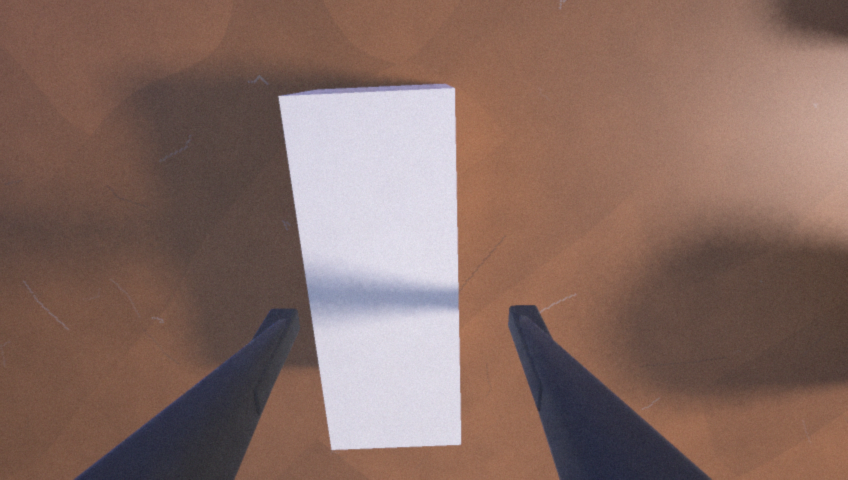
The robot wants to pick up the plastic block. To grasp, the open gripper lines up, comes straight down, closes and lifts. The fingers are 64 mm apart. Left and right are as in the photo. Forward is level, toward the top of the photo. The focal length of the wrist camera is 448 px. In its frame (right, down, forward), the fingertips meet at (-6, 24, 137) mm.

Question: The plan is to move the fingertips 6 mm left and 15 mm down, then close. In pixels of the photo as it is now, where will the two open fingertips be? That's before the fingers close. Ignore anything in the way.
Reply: (292, 297) and (482, 294)

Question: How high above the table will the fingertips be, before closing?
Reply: 45 mm

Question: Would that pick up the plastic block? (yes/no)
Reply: yes

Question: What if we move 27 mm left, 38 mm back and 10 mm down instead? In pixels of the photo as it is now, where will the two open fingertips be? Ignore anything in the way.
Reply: (241, 400) and (420, 397)

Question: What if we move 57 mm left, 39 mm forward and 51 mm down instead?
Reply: (174, 162) and (342, 160)

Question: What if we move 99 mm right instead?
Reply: (621, 317) and (828, 314)
